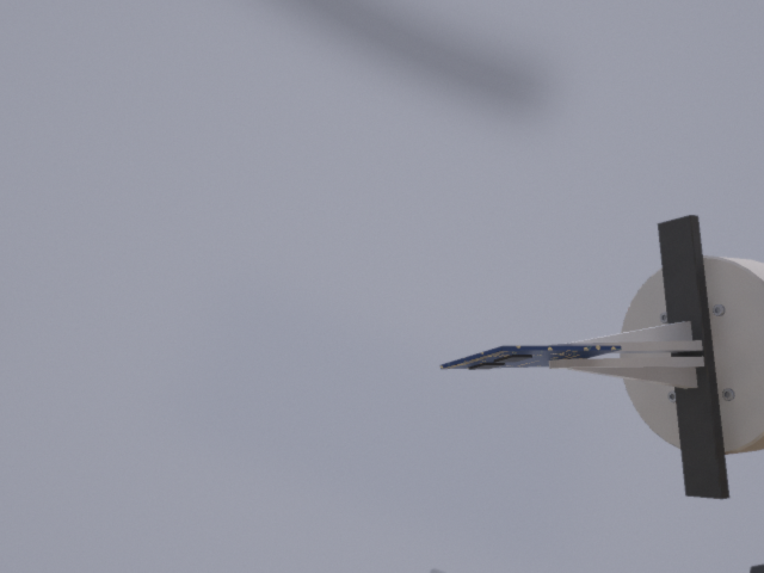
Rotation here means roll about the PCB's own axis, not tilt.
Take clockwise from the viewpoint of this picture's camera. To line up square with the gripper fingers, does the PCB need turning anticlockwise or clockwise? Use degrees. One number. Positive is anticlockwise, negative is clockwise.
-7
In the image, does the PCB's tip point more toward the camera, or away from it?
Toward
